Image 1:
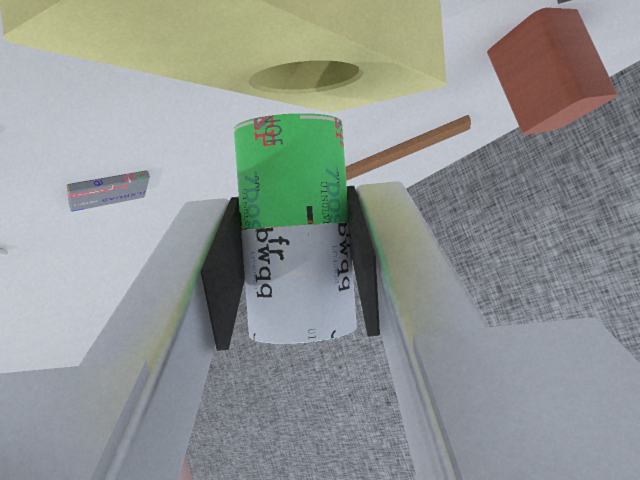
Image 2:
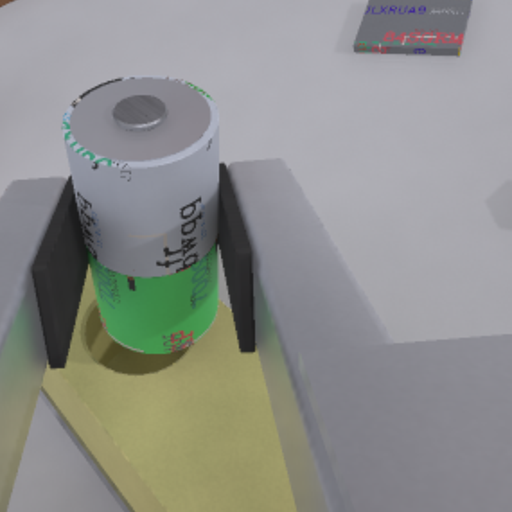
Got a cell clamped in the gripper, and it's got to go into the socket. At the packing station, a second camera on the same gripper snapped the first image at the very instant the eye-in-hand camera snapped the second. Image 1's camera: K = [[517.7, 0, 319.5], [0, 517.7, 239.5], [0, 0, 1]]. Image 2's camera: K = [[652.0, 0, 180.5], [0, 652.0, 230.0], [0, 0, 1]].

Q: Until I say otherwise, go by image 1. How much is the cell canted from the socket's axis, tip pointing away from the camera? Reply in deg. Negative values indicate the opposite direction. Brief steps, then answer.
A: If it were straight, the cell would be seen about 79° from end-on
It's seen about 78° from end-on
Its tail end leans 79 - 78 = 1° toward the camera, so its tip points away from the camera
Answer: 1
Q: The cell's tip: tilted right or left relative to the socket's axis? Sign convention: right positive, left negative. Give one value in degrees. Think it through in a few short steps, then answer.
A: Tip at [288, 125]
50 mm back along its center line: [303, 332]
If it were straight, that would be at [305, 331]
The difference has a component of 2.8 px left
At about 4.13 px/mm, that's 2.8 / 4.13 = 0.7 mm
Its tail end leans asin(0.7 / 50) = 1° that way, so its tip points right
Answer: 1
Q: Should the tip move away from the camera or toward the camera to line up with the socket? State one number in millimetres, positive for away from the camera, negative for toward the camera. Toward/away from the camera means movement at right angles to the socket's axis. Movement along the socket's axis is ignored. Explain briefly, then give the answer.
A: Image 1: tip at [288, 125], socket at [306, 78]
Image 2: tip at [158, 305], socket at [140, 324]
Let g be the gap along the axis, d the offset away from image 1's camera, and s the offset to the right in image 1
s ≈ -5.3 mm
In image 1 it looks 10.2 mm out along the axis: 0.96 g + 0.26 d + 0.01 s = 10.2
In image 2 it looks 3.5 mm out along the axis: 0.62 g + 0.78 d + 0.11 s = 3.5
Solving: g = 11.8 mm, d = -4.1 mm
Answer: 4.1
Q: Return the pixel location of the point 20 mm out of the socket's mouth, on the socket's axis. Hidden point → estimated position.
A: [312, 159]
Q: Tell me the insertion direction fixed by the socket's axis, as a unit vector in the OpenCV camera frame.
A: [-0.08, -1.00, -0.03]
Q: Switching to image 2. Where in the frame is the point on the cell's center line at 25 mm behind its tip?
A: [150, 223]
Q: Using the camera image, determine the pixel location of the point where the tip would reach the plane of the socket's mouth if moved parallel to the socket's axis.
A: [162, 337]
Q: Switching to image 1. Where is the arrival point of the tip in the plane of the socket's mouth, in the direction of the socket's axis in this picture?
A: [283, 75]
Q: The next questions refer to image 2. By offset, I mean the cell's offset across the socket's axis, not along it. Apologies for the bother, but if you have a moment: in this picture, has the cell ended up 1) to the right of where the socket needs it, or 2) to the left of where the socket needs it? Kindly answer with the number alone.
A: 1
